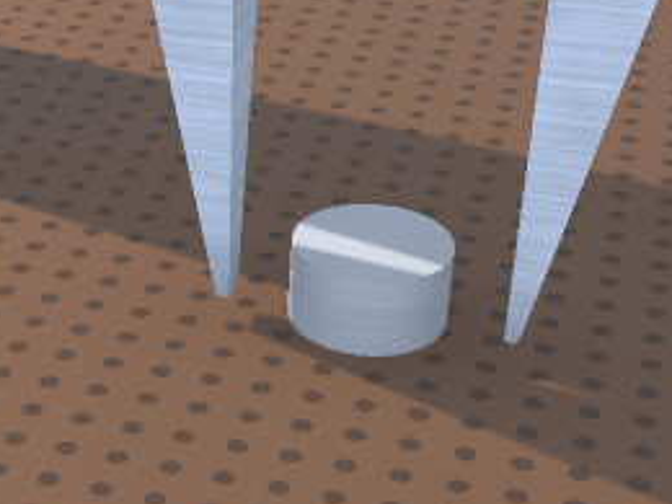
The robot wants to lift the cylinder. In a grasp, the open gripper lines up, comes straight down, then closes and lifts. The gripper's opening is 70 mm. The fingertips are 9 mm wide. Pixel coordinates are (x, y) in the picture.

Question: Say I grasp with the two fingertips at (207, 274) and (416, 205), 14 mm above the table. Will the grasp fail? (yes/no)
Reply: yes
